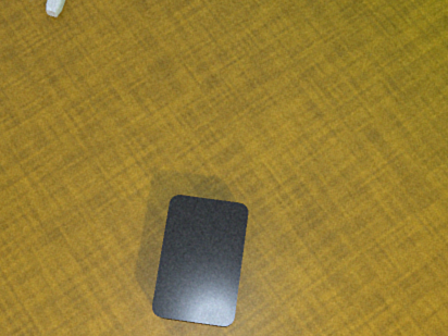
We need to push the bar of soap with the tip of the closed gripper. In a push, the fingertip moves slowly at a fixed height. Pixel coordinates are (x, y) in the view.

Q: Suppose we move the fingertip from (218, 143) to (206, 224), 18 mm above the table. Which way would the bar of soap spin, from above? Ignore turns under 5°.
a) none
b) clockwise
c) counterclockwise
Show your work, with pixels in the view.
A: In the view, it goes mostly down.
The center of mass is at (201, 261).
The push's line passes through the center of mass.
Pushing down, through the center of mass, slides it with almost no turn.
Answer: a
